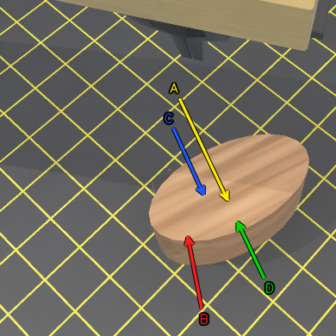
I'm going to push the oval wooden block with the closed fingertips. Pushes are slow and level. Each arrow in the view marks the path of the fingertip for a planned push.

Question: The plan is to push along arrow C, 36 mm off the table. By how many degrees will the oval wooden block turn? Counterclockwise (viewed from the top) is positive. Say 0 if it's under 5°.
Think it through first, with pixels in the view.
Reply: The push goes from (173, 129) to (203, 193).
In the view, it goes mostly down.
The center of mass is at (231, 201). Projected to the push's height, it's at (230, 189).
The push's line passes left of the center of mass.
Pushing down, left of the center of mass, turns it counterclockwise.
Answer: 35
